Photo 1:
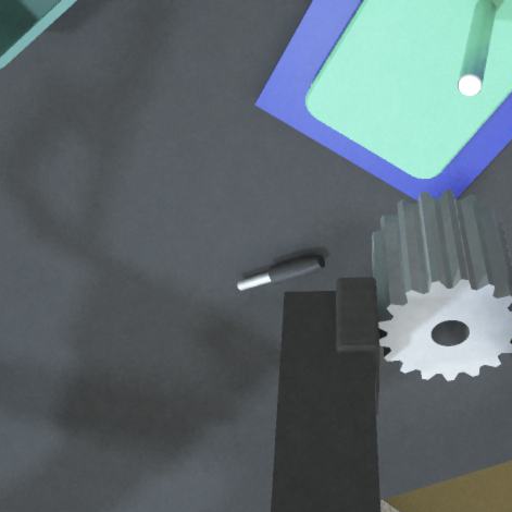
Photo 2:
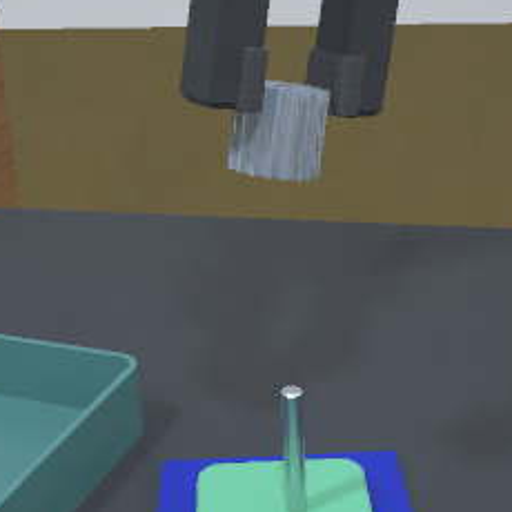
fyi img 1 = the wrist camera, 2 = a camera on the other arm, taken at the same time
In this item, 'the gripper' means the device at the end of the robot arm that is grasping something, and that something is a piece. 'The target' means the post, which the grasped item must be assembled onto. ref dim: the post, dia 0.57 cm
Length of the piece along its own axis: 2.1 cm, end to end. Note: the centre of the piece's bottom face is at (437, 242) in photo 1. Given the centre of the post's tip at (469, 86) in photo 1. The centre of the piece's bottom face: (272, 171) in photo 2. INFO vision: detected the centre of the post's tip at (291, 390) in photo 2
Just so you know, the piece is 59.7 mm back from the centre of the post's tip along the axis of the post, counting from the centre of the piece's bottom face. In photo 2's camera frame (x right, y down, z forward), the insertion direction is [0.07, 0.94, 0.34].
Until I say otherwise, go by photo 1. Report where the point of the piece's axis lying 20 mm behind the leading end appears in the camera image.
(449, 326)
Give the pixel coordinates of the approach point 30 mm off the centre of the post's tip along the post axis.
(453, 164)
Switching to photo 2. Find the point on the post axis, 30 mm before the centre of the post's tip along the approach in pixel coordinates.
(287, 286)
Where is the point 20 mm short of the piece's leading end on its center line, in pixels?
(283, 91)
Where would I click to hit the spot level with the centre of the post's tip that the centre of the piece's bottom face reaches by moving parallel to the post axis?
(282, 382)
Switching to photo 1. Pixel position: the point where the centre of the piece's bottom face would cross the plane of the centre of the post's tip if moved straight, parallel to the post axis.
(473, 65)
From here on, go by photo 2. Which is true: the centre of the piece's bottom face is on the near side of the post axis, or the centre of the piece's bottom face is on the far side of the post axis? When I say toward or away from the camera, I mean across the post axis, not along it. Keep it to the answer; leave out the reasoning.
far side
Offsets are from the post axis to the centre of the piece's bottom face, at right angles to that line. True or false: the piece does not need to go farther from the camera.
True
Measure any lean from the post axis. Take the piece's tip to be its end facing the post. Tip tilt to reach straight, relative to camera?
9° away from the camera.
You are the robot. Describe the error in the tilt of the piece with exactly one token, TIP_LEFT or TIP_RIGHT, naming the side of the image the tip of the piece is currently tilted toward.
TIP_LEFT
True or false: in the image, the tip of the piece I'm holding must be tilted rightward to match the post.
True
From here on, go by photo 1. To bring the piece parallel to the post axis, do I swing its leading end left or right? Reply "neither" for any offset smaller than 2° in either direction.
right
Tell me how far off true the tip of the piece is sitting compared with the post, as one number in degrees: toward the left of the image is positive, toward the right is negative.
13°
